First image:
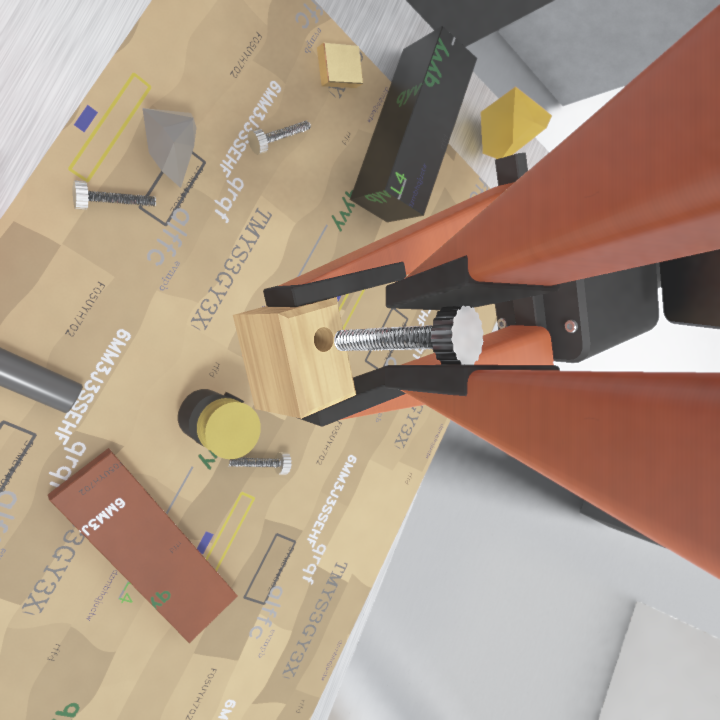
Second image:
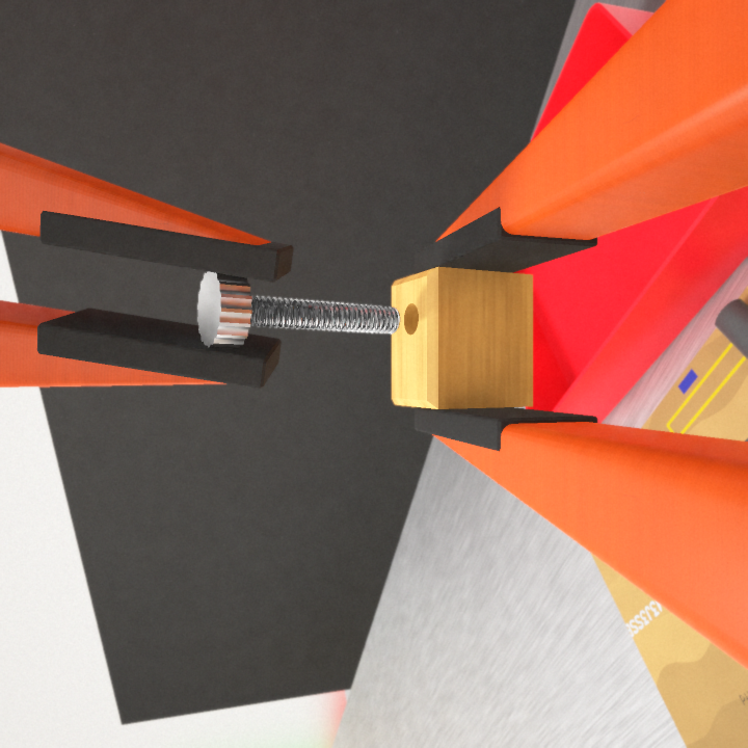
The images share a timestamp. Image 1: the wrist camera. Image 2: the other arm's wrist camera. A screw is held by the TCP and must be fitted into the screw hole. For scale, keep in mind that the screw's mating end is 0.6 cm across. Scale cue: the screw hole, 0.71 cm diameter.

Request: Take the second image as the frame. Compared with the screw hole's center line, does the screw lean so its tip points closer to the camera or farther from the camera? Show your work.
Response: If it were straight, the screw would be seen about 64° from end-on
It's seen about 56° from end-on
Its back end leans 64 - 56 = 8° closer to the camera, so its tip points farther from the camera
Answer: farther
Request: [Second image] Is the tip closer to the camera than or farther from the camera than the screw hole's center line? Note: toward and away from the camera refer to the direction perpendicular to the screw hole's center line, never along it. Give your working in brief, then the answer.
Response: The second image: tip at (393, 320), screw hole at (411, 319)
The first image: tip at (340, 340), screw hole at (323, 339)
Let g be the gap along the axis, d the offset away from the second image's camera, and s the offset downward in the second image
s ≈ 0.5 mm
In the second image it looks 3.8 mm out along the axis: 0.89 g + 0.46 d = 3.8
In the first image it looks 4.7 mm out along the axis: 0.61 g - 0.78 d + 0.14 s = 4.7
Solving: g = 5.2 mm, d = -1.8 mm
Answer: closer
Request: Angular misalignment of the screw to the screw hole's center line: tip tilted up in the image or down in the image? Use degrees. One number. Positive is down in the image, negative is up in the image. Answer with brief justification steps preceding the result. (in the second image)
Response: Tip at (393, 320)
30 mm back along its center line: (263, 311)
If it were straight, that would be at (256, 314)
The difference has a component of 3.4 px up in the image
At about 5.18 px/mm, that's 3.4 / 5.18 = 0.7 mm
Its back end leans asin(0.7 / 30) = 1° that way, so its tip points down in the image
Answer: 1
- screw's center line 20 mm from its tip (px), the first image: (397, 338)
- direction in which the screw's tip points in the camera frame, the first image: [-0.75, 0.00, 0.66]
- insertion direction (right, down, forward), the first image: [-0.66, -0.04, 0.75]
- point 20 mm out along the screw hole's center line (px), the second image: (326, 315)
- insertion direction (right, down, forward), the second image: [0.91, 0.00, 0.41]
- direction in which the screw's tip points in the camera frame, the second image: [0.84, 0.01, 0.54]
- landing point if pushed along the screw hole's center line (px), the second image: (414, 321)
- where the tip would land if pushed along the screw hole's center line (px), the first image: (328, 340)
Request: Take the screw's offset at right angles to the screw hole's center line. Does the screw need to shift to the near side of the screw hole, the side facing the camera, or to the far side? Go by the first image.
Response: near
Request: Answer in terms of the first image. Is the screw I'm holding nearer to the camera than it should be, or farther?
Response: It's farther than it should be.
